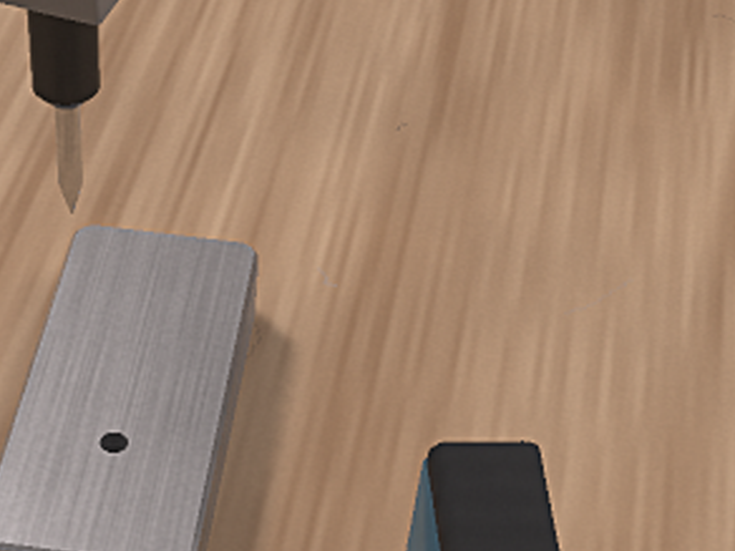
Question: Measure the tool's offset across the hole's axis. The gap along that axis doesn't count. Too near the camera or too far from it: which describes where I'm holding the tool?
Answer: Too near the camera.
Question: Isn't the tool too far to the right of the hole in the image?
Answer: No
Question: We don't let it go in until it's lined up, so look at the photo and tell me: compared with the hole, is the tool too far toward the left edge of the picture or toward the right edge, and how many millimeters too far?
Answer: Toward the left edge, 4 mm
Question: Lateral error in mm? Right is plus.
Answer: -4 mm
